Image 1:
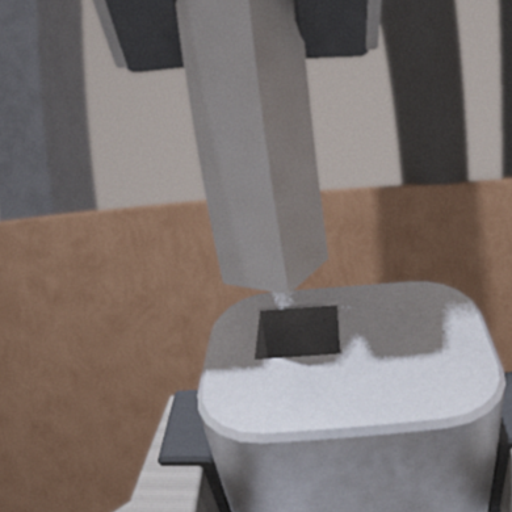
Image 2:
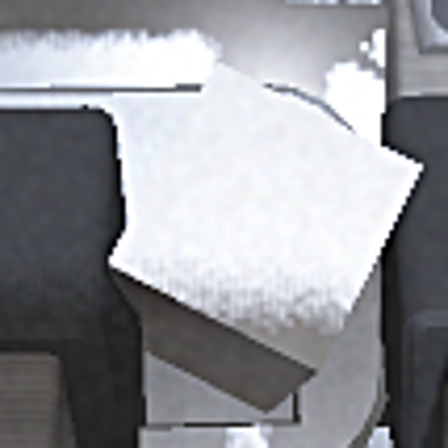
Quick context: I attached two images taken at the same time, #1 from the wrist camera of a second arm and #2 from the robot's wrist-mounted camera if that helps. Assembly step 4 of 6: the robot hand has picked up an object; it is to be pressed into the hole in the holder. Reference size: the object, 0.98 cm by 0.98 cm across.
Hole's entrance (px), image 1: [297, 329]
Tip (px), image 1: [276, 270]
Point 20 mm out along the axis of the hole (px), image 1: [281, 192]
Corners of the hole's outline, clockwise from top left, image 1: [259, 308], [337, 303], [340, 352], [253, 358]
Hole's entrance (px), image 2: [213, 345]
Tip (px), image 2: [234, 315]
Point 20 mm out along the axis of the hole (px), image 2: [203, 295]
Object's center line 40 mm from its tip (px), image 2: [258, 240]
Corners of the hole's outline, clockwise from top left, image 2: [133, 270], [289, 266], [296, 420], [136, 424]
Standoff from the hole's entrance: 9.6 mm
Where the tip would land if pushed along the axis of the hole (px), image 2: [236, 338]
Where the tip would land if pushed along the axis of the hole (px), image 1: [285, 332]
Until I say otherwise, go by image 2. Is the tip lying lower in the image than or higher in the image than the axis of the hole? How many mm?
Higher, 0.6 mm
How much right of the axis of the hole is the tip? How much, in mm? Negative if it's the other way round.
1.6
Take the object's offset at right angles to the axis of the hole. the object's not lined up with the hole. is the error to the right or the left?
to the right
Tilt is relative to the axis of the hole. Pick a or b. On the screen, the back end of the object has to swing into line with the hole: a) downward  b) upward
b
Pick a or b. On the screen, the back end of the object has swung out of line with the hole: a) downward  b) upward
a
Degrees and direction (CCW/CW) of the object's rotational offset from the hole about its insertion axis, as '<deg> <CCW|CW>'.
29 CW
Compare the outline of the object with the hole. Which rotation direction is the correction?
Counterclockwise
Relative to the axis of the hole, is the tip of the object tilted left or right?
Left
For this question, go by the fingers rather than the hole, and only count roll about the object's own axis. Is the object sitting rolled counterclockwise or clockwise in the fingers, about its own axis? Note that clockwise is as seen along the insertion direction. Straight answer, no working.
Clockwise
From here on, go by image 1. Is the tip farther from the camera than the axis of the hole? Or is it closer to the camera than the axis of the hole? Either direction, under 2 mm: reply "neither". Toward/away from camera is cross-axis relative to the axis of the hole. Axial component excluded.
neither
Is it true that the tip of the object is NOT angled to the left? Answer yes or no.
yes
